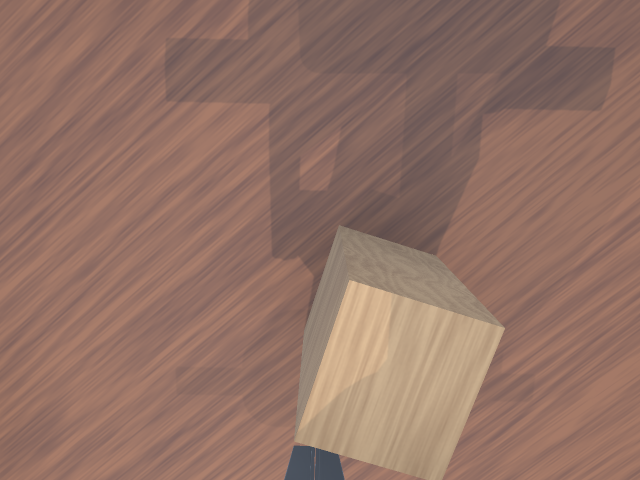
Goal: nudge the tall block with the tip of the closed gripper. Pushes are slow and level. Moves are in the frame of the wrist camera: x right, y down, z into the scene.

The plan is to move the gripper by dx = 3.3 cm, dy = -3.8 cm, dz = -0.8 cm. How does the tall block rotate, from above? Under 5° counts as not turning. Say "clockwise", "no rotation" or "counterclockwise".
counterclockwise

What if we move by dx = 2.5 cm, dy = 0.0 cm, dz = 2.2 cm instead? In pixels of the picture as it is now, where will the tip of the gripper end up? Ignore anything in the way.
(387, 436)

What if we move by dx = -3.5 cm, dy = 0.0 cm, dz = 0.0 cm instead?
(200, 463)
